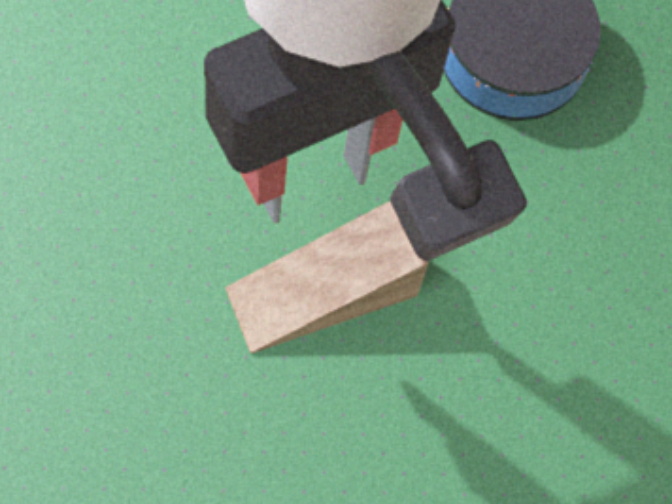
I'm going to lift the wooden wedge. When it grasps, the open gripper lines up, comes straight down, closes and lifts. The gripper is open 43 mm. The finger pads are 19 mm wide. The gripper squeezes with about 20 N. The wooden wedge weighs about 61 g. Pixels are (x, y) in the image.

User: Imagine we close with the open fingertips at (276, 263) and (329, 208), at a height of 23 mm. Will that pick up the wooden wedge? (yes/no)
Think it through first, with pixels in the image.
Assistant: Way in: clear.
The fingers overlap it by 7 mm from their tips.
They meet a corner or a slope.
That's too steep for friction to hold.
Answer: no
